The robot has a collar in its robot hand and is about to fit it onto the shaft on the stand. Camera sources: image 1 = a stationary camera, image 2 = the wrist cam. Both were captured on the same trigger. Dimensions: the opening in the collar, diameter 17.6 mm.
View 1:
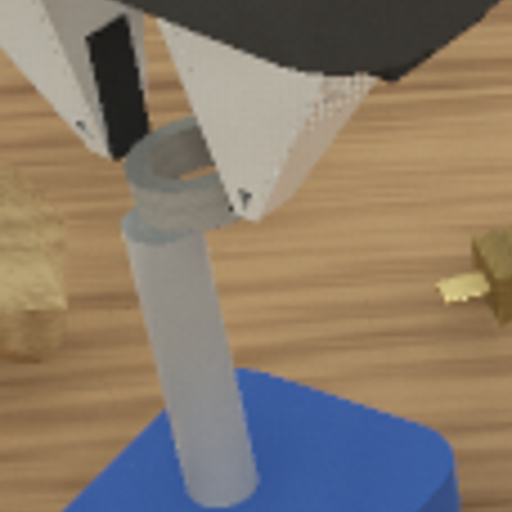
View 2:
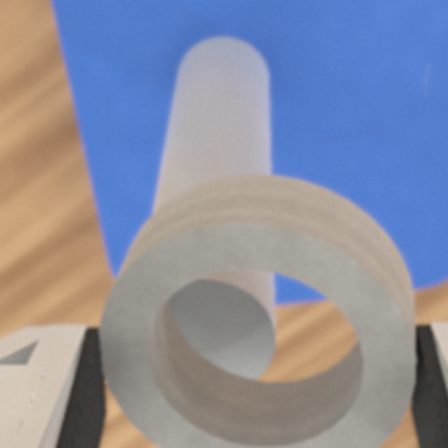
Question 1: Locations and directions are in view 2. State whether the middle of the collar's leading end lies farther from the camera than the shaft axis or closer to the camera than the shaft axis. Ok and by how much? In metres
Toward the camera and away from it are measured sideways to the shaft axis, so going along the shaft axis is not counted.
0.0074 m closer
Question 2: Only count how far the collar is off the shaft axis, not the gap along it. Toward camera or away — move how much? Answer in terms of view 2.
7.4 mm away from the camera.
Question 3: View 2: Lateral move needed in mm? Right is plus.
-5.7 mm
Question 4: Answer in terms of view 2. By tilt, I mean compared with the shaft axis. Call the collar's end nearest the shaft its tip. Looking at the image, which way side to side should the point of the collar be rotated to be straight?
Left
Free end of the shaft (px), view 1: [161, 220]
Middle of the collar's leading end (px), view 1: [210, 191]
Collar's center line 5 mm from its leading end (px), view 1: [202, 166]
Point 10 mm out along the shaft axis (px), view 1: [149, 172]
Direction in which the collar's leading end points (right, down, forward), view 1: [0.14, 0.71, 0.69]
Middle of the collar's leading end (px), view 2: [266, 301]
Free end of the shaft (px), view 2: [203, 340]
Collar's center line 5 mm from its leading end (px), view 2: [259, 337]
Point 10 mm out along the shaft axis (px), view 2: [197, 416]
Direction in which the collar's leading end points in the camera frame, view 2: [0.12, -0.37, 0.92]
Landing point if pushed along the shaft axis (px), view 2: [266, 275]
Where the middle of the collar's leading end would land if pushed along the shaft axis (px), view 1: [214, 210]
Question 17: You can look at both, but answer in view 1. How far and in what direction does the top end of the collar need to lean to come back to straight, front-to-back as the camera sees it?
6° toward the camera
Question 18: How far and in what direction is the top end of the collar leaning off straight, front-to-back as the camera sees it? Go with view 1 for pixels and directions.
6° away from the camera
